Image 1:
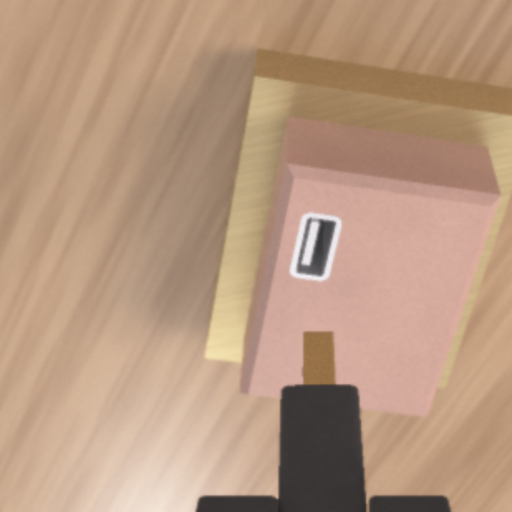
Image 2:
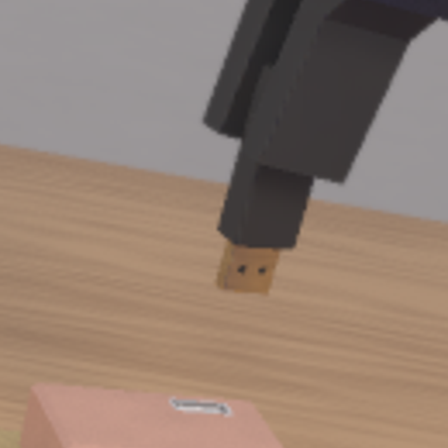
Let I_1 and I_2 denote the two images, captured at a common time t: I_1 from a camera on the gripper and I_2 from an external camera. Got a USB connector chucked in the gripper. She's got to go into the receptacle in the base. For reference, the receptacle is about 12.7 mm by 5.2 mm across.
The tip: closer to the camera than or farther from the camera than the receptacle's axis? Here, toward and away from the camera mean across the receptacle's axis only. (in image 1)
Closer

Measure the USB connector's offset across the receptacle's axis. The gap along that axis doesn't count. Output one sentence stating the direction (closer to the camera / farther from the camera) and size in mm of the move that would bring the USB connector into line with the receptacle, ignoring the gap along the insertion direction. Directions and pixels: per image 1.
Move it 3.1 mm farther from the camera.

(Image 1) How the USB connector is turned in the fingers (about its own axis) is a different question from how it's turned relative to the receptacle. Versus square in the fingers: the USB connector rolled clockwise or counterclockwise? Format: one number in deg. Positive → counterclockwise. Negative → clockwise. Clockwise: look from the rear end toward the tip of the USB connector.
0

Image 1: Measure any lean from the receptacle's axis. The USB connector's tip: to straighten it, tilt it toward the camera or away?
Toward, by 2°.

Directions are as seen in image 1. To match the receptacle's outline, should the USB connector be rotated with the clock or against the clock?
with
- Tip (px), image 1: [318, 361]
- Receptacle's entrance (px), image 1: [315, 247]
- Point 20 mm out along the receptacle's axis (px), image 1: [316, 330]
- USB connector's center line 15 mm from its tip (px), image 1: [319, 442]
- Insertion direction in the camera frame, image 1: [-0.01, -0.47, 0.88]
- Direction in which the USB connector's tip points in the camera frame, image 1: [-0.01, -0.44, 0.90]
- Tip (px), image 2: [241, 289]
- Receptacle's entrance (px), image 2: [200, 406]
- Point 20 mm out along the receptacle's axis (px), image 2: [219, 328]
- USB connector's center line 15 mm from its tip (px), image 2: [258, 228]
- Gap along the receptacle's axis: 29.7 mm
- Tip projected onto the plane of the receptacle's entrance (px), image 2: [213, 407]
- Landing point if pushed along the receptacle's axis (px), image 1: [316, 233]
